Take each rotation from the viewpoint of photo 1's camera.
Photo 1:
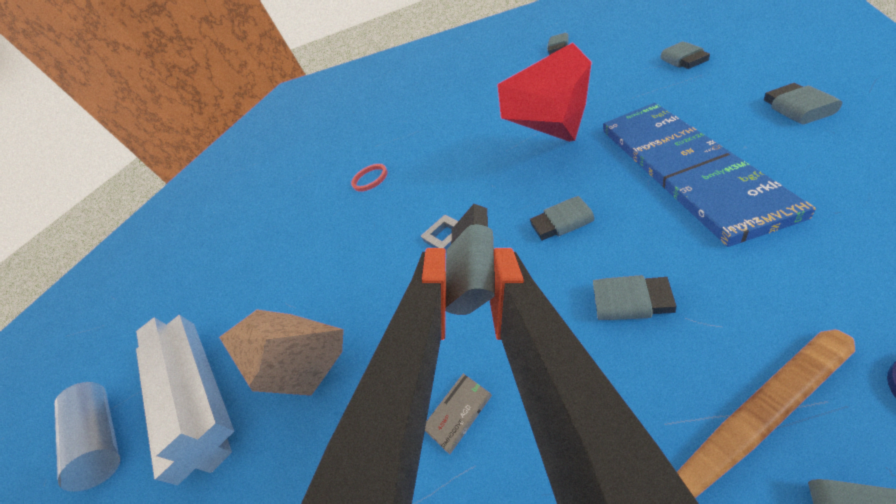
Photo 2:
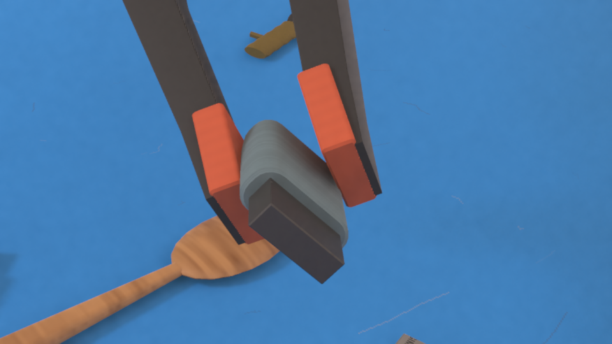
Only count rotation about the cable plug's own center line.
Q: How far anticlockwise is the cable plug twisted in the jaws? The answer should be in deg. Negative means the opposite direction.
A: -25.9
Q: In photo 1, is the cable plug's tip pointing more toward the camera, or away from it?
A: away
